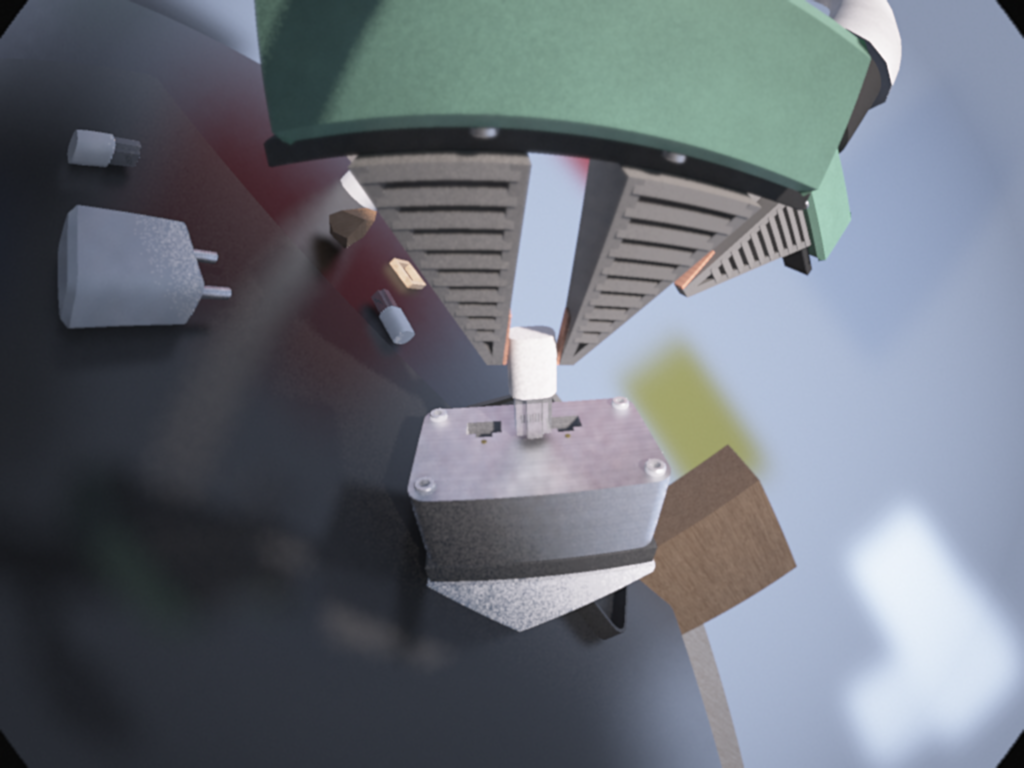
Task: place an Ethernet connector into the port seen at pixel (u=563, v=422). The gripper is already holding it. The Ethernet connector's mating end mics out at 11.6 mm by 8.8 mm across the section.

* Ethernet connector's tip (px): [532, 429]
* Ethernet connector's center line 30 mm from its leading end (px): [531, 347]
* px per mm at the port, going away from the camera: 1.6
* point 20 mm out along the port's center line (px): [564, 372]
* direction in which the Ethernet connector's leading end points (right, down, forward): [0.04, 0.88, 0.47]
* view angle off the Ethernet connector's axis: 54.9°
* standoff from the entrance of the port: 2.1 mm
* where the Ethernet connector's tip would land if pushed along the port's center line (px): [533, 434]
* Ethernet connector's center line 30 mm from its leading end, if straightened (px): [531, 347]
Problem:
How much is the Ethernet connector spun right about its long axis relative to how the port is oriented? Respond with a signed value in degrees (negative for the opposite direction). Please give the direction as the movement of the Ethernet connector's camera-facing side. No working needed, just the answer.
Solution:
2.3
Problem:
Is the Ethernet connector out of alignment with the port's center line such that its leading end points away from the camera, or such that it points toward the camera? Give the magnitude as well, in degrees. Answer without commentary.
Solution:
0.0°
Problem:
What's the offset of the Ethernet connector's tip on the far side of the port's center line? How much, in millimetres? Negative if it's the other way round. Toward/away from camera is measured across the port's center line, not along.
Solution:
-7.5
